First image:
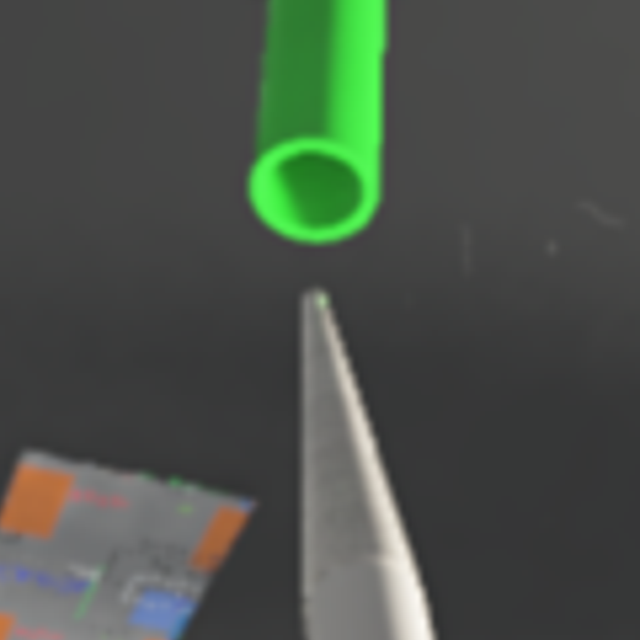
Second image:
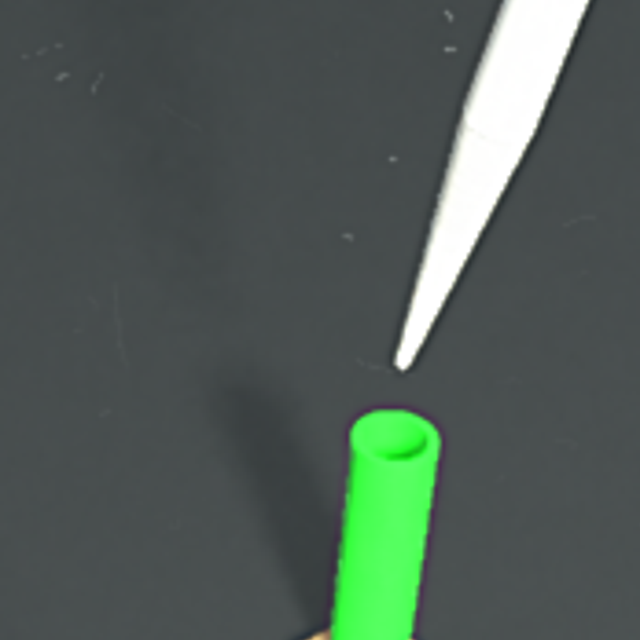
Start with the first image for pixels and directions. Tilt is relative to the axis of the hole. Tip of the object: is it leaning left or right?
Left.
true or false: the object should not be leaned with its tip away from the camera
true
